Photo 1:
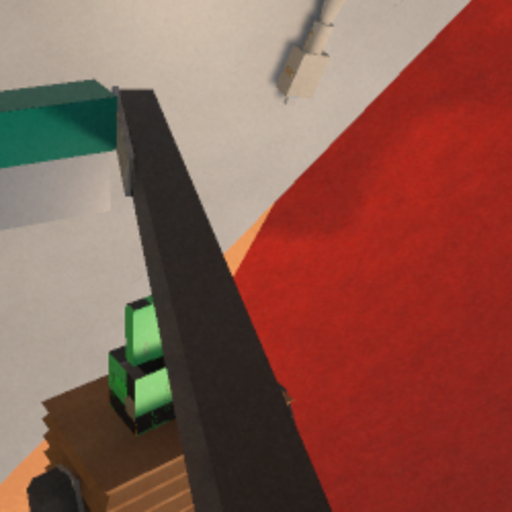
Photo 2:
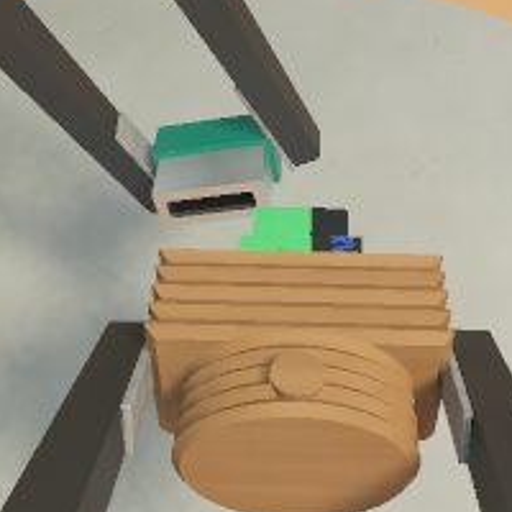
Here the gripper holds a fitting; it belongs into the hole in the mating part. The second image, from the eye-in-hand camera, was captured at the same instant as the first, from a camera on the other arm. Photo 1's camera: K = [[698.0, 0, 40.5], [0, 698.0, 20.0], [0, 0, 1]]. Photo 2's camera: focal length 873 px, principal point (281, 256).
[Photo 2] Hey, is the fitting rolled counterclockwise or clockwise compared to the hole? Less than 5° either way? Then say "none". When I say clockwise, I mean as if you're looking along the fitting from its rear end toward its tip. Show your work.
Across its tip, its midline runs from (257, 211) to (344, 213)
Matched to the hole, that would run from (258, 218) to (344, 207)
So it's rolled about 11° clockwise
So: clockwise

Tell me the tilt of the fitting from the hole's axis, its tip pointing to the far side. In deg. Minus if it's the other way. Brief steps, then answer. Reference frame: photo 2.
If it were straight, the fitting would be seen about 40° from end-on
It's seen about 40° from end-on
Its rear end leans 40 - 40 = 0°
So: 0

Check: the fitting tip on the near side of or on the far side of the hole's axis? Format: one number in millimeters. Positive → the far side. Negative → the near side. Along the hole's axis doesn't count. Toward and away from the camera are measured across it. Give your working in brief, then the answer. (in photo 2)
Photo 2: tip at (301, 212), hole at (211, 204)
Photo 1: tip at (165, 294), hole at (45, 210)
Let g be the gap along the axis, d the offset away from photo 2's camera, and s the offset to the right in photo 2
s ≈ 18.3 mm
In photo 2 it looks -1.0 mm out along the axis: 0.64 g + 0.77 d - 0.06 s = -1.0
In photo 1 it looks 17.5 mm out along the axis: 0.89 g - 0.39 d - 0.23 s = 17.5
Solving: g = 17.9 mm, d = -14.8 mm
So: -14.8
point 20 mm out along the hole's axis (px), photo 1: (49, 299)
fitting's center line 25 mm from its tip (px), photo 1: (166, 401)
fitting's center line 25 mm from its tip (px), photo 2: (299, 307)
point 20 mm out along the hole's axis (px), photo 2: (202, 268)
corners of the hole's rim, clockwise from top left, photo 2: (170, 204), (250, 194), (253, 205), (173, 215)
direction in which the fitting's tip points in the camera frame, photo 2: [0.03, -0.68, 0.73]
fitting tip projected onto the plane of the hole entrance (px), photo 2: (302, 157)
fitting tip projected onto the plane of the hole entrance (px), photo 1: (164, 212)
